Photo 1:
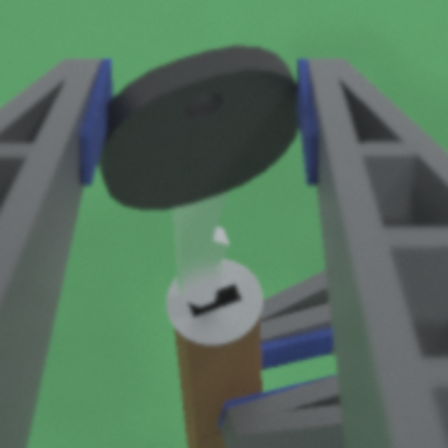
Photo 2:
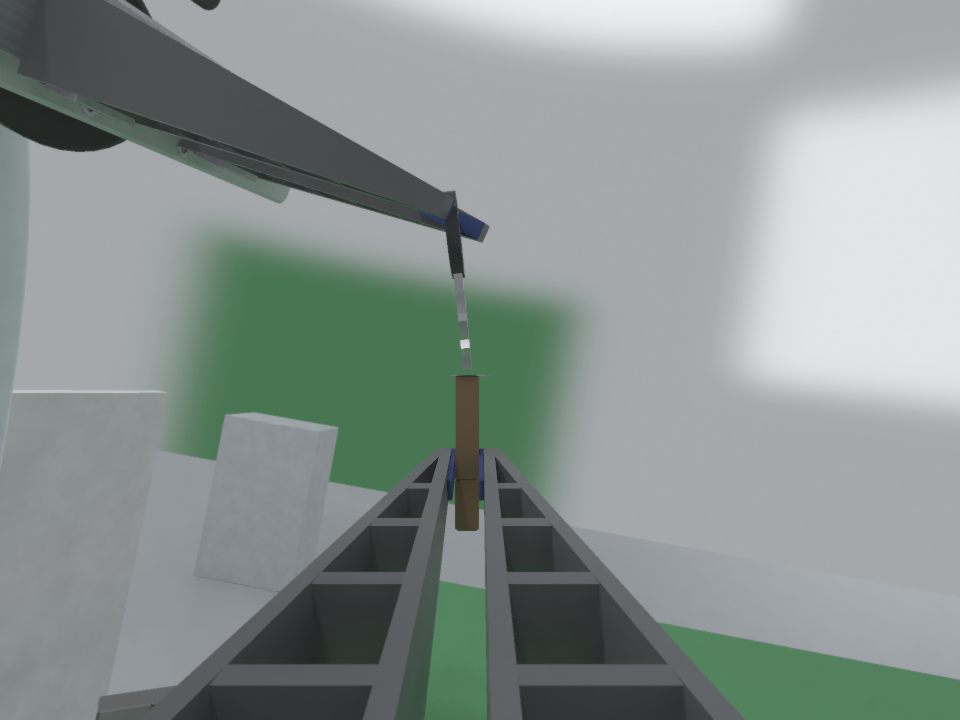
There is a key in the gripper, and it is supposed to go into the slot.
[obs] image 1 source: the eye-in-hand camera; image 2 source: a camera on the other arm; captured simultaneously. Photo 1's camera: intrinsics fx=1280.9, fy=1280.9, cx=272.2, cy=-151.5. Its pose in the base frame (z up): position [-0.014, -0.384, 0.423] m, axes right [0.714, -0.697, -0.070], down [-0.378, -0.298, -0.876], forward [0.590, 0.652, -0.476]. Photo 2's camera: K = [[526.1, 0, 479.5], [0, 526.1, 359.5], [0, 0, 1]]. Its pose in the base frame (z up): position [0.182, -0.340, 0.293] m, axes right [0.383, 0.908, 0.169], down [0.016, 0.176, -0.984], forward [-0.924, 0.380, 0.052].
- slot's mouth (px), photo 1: (214, 300)
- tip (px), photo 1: (204, 295)
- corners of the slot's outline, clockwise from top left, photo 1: (186, 300), (235, 283), (242, 300), (193, 318)
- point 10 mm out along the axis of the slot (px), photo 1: (211, 253)
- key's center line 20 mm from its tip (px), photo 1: (201, 210)
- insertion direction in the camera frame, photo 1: [0.01, 0.79, 0.61]
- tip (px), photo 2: (467, 369)
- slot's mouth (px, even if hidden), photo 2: (467, 375)
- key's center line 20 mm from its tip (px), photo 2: (460, 294)
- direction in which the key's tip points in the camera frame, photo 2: [0.10, 0.99, -0.06]
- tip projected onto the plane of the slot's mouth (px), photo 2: (467, 376)
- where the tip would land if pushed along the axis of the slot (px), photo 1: (204, 304)

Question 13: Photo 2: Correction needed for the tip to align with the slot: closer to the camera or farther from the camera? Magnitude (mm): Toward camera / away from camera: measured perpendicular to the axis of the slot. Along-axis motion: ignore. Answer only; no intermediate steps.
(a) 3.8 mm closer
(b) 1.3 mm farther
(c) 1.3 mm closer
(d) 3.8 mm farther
c

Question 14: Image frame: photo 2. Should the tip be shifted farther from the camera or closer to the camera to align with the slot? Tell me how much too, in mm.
1.3 mm closer

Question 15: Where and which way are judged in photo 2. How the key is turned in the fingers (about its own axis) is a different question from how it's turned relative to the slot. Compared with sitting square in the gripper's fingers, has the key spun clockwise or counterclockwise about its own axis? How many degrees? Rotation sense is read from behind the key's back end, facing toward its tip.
20.2° counterclockwise

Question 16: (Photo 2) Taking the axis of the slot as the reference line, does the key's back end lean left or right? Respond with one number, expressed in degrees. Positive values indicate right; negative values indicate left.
-5.9

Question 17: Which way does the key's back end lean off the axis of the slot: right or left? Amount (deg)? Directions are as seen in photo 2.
5.9° left
